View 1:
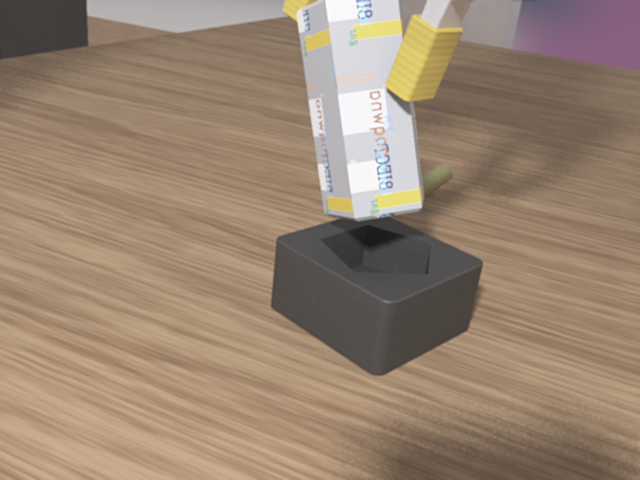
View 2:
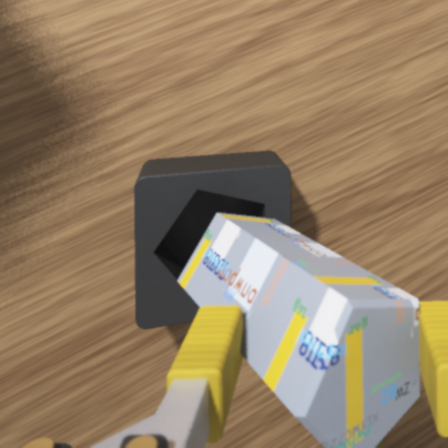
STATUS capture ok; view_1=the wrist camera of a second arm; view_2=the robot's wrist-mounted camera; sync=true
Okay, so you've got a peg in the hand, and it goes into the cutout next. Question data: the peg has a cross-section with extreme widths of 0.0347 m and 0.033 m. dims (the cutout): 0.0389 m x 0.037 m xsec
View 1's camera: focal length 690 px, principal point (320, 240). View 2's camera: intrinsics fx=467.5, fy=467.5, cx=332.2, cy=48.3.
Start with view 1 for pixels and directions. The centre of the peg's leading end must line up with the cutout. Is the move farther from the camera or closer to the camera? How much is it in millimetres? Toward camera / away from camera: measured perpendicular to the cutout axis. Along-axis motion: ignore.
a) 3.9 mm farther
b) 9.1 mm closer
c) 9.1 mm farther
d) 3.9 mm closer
d

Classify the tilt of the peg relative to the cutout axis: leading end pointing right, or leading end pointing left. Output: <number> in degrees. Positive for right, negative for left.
+16

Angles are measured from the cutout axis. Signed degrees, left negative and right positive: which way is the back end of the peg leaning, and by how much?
-16°

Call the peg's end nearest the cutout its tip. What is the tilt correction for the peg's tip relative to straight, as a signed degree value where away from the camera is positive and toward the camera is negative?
+12°
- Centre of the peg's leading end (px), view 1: (378, 210)
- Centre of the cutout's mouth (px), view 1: (380, 249)
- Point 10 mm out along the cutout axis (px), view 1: (384, 222)
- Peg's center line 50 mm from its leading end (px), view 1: (359, 56)
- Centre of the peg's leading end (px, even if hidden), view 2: (232, 262)
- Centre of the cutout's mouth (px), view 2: (217, 244)
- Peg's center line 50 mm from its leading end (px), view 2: (324, 336)
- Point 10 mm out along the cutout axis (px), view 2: (218, 256)
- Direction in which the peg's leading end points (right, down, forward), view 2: [-0.60, 0.01, 0.80]
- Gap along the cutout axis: 12.2 mm
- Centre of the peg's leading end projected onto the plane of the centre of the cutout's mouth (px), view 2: (229, 246)
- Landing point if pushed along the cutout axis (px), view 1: (373, 243)
